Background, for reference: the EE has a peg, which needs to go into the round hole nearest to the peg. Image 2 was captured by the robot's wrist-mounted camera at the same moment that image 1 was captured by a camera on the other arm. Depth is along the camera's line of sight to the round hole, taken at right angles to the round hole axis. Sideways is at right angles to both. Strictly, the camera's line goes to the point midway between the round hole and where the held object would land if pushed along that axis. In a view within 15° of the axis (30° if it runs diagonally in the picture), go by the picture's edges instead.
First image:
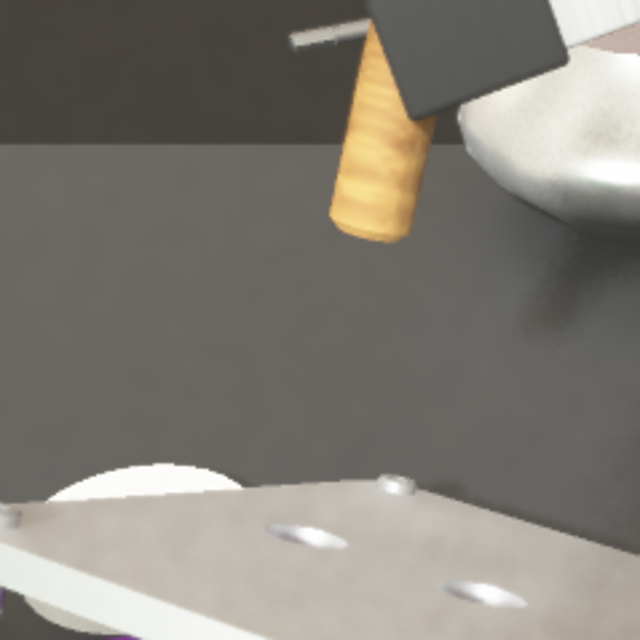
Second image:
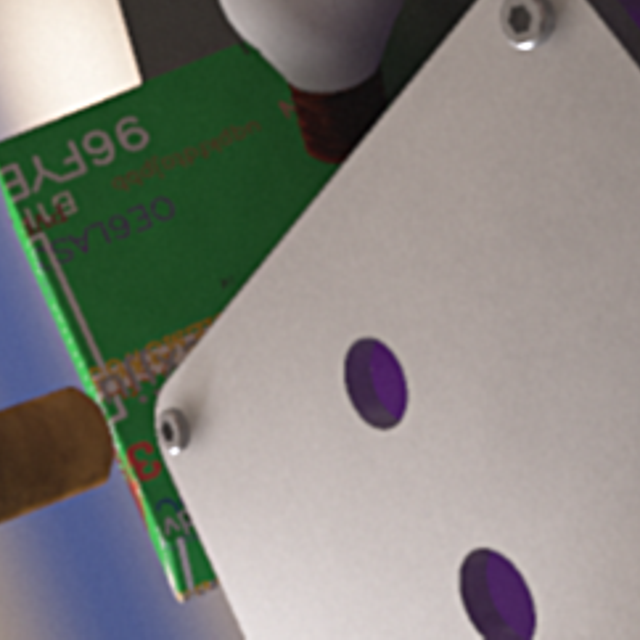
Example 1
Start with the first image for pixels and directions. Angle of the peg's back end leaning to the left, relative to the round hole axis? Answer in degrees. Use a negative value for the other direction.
0

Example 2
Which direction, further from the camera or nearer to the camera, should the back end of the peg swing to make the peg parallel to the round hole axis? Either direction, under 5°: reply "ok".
Further

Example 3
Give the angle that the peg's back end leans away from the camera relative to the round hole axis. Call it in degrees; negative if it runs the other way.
-8

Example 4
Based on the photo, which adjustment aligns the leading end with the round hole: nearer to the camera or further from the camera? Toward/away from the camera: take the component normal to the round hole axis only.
Nearer

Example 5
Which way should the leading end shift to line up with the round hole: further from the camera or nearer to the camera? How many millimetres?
2 mm nearer
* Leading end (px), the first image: (368, 233)
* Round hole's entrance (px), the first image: (305, 536)
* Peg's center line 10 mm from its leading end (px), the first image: (386, 146)
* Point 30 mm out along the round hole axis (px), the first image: (358, 277)
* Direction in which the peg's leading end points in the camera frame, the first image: [-0.23, 0.95, 0.23]
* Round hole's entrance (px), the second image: (374, 383)
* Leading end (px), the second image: (94, 431)
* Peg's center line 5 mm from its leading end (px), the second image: (48, 448)
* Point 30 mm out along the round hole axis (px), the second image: (137, 436)
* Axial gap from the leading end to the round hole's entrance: 35 mm
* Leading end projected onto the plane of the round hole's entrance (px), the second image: (377, 370)
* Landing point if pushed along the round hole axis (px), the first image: (306, 533)
